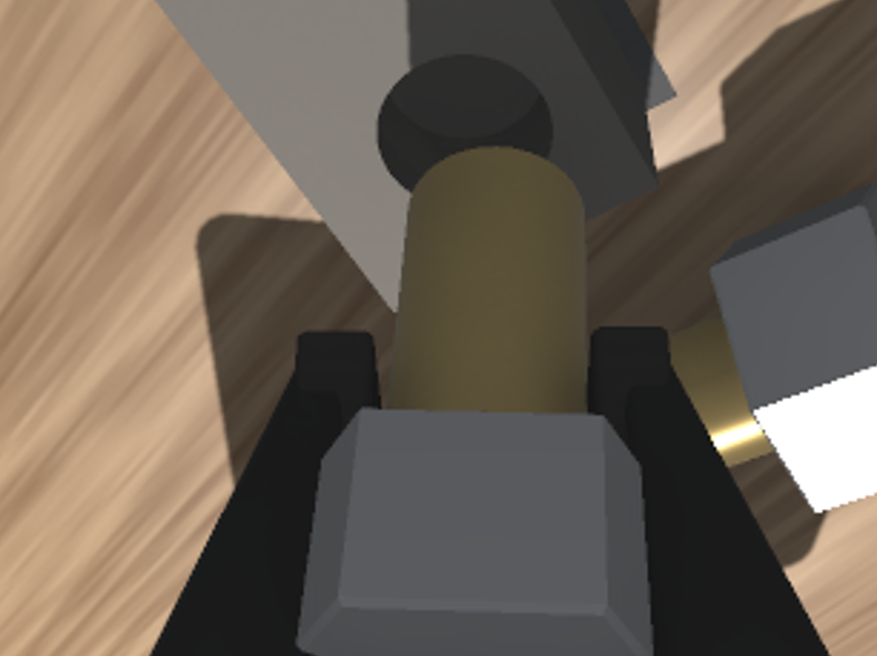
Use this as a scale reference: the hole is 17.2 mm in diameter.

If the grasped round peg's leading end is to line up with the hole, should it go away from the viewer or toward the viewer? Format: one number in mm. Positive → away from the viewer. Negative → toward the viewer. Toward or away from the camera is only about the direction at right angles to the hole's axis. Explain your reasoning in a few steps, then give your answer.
Leading end at [496, 206], hole at [464, 134]
Gap along the axis ≈ 7.2 mm
Pushed straight in, it lands at [495, 165]
Its miss has a component of 31.1 px away from the viewer
Scale that way ≈ 8.9 px/mm
Offset = 31.1 / 8.9 = 3.5 mm
Answer: -3.5

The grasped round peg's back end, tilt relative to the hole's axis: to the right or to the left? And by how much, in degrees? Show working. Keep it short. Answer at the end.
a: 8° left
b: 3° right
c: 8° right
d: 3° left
Leading end at [496, 206]
50 mm back along its center line: [477, 632]
If it were straight, that would be at [507, 592]
The difference has a component of 30.5 px to the left
At about 13.7 px/mm, that's 30.5 / 13.7 = 2.2 mm
Its back end leans asin(2.2 / 50) = 3° that way, so its leading end points to the right
Answer: d

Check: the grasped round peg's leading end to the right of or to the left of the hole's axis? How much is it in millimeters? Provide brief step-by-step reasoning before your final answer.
Leading end at [496, 206], hole at [464, 134]
Gap along the axis ≈ 7.2 mm
Pushed straight in, it lands at [495, 165]
Its miss has a component of 30.5 px to the right
Scale that way ≈ 10.22 px/mm
Offset = 30.5 / 10.22 = 3.0 mm
Answer: 3.0 mm right

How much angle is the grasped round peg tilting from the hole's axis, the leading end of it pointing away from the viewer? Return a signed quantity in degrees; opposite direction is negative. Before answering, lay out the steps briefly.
If it were straight, the grasped round peg would be seen about 33° from end-on
It's seen about 39° from end-on
Its back end leans 39 - 33 = 6° away from the viewer, so its leading end points toward the viewer
Answer: -6
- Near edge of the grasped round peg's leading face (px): [496, 151]
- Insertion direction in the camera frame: [0.00, -0.68, 0.73]
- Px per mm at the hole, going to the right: 10.3
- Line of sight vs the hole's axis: 31°
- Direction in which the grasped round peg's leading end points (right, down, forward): [0.04, -0.74, 0.67]
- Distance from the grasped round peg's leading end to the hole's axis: 4.6 mm
